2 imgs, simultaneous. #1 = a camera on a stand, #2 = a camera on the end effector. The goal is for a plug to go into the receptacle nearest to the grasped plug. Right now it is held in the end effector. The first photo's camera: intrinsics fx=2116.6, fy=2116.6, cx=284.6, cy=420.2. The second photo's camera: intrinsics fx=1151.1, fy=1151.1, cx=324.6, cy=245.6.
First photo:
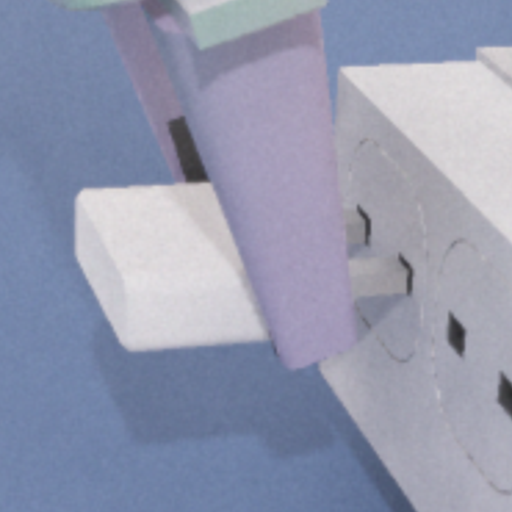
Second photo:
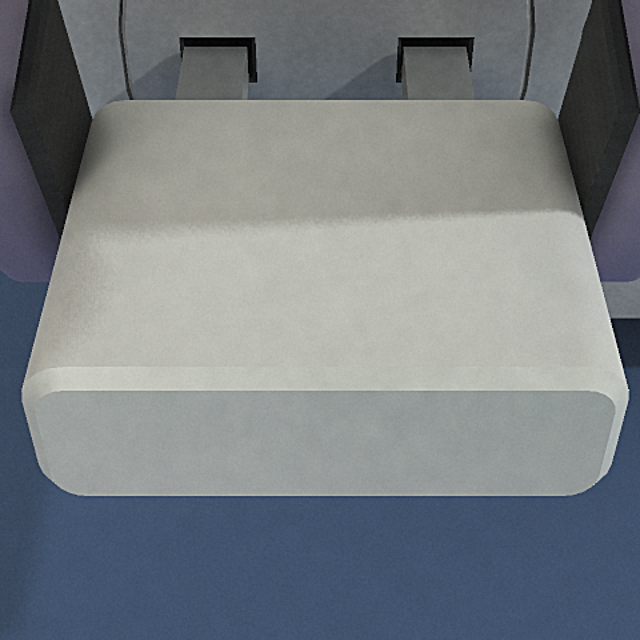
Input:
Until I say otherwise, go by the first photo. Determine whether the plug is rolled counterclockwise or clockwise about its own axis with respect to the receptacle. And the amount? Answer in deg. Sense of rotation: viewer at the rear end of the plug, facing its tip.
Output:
0°

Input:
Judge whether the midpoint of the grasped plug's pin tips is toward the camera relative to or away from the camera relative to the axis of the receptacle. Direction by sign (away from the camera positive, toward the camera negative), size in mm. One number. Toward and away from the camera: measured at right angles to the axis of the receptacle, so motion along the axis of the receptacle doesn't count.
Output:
0.1

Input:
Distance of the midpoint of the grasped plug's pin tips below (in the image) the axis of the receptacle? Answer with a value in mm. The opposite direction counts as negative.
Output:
-0.1
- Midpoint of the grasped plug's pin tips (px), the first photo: x=382, y=249
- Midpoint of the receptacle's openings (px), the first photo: x=383, y=249
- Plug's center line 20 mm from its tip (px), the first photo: x=270, y=256
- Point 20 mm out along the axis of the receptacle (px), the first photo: x=271, y=257
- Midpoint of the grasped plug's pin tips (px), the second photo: x=325, y=61
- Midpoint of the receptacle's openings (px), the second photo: x=326, y=60
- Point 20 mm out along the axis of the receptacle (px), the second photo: x=326, y=182
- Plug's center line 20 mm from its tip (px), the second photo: x=325, y=183
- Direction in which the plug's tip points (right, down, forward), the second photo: [0.00, -0.66, 0.75]
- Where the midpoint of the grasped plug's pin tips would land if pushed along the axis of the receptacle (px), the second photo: x=325, y=60
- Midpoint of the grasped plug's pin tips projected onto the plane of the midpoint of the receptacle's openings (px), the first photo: x=383, y=249
